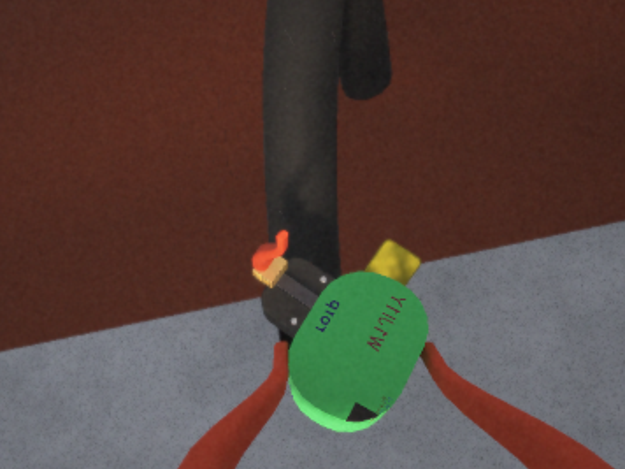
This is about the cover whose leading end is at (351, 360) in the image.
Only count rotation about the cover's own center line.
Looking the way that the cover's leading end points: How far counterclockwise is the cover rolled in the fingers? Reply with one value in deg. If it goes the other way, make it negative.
-30

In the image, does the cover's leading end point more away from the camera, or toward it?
Away
